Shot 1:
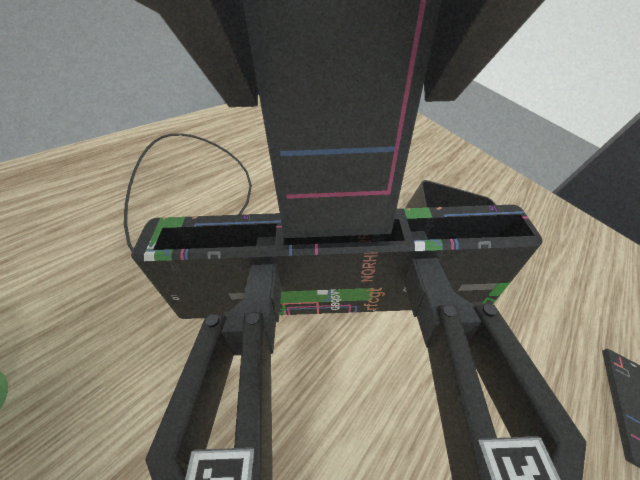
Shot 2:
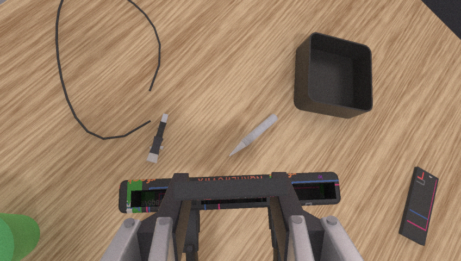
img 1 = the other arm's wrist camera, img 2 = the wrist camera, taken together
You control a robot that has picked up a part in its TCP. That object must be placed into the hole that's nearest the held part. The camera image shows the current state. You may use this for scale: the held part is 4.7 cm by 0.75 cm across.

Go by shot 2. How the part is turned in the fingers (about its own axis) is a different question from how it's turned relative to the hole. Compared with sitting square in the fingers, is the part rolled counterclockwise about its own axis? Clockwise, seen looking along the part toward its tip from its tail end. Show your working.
Across its tip, its midline runs from [202, 195] to [258, 193]
Square in the fingers, that would run from [202, 194] to [258, 194]
So it's rolled about 2° counterclockwise
So: Yes

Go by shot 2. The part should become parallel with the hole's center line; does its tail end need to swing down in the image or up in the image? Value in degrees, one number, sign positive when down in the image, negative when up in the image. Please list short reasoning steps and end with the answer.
Tip at [230, 194]
50 mm back along its center line: [230, 192]
If it were straight, that would be at [230, 192]
The difference has a component of 0.1 px down in the image
At about 1.59 px/mm, that's 0.1 / 1.59 = 0.1 mm
Its tail end leans asin(0.1 / 50) = 0° that way
So: 0

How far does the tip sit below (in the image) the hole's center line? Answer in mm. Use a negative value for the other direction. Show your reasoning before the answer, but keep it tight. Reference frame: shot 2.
Tip at [230, 194], hole at [233, 194]
Gap along the axis ≈ 0.3 mm
Pushed straight in, it lands at [230, 194]
Its miss has a component of 0.3 px up in the image
Scale that way ≈ 1.26 px/mm
Offset = 0.3 / 1.26 = 0.2 mm
So: -0.2

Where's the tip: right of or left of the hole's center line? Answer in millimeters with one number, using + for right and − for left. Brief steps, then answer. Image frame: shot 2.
Tip at [230, 194], hole at [233, 194]
Gap along the axis ≈ 0.3 mm
Pushed straight in, it lands at [230, 194]
Its miss has a component of 3.3 px left
Scale that way ≈ 1.24 px/mm
Offset = 3.3 / 1.24 = 2.7 mm
So: -2.7
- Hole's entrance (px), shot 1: [342, 231]
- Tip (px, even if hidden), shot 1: [337, 230]
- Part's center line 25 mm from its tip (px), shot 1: [337, 186]
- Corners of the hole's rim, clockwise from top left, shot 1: [284, 223], [398, 218], [405, 240], [283, 245]
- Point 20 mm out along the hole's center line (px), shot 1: [344, 197]
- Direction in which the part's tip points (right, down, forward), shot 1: [0.03, 0.66, 0.75]
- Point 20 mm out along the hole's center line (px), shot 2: [234, 194]
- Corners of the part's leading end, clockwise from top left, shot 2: [202, 191], [258, 189], [258, 197], [202, 199]
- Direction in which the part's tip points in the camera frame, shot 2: [0.00, 0.23, 0.97]
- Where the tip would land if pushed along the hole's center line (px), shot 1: [337, 231]

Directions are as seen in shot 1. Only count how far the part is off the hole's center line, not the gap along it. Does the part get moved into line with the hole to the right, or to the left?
right

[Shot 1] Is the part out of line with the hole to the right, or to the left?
left
